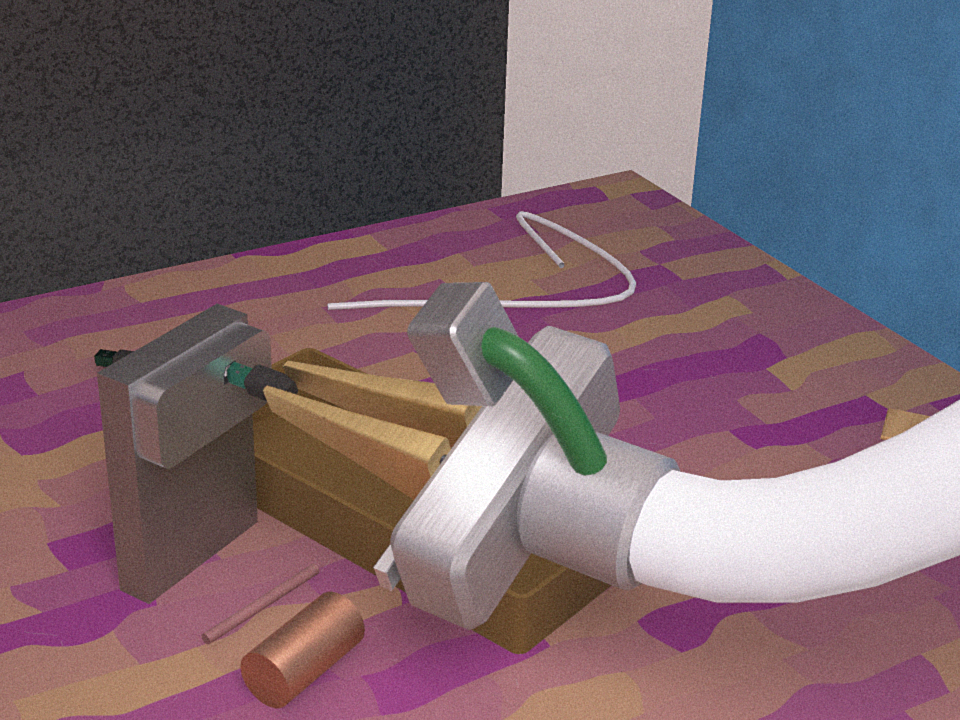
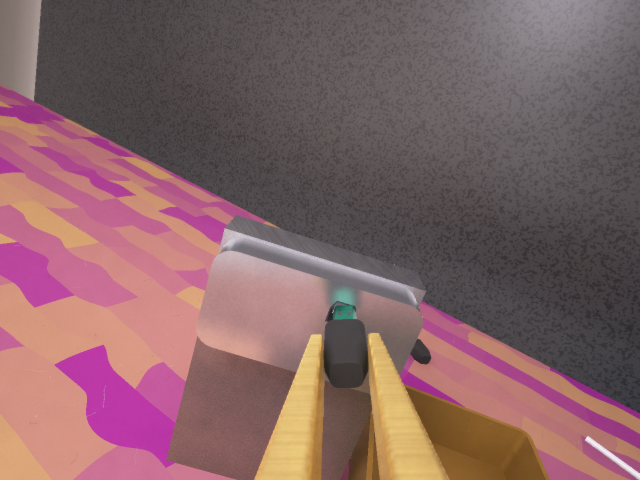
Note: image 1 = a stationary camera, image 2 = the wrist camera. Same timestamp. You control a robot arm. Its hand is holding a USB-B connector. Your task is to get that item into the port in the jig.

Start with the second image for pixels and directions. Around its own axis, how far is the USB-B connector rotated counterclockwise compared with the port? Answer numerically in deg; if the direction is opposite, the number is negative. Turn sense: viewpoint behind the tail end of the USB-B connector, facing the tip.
21
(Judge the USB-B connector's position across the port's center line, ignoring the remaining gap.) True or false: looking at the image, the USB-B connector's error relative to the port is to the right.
True
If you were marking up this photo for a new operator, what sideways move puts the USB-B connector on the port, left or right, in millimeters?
Left, 1 mm
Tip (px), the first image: [232, 371]
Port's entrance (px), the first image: [230, 372]
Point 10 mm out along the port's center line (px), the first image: [248, 378]
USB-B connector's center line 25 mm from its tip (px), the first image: [276, 387]
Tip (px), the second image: [344, 314]
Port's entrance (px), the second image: [342, 314]
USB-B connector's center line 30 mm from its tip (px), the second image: [346, 369]
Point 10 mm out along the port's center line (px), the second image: [342, 329]
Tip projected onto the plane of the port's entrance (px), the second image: [344, 314]
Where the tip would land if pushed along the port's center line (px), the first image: [231, 371]
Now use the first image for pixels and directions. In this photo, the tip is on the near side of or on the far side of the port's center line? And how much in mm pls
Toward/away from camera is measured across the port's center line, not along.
0 mm
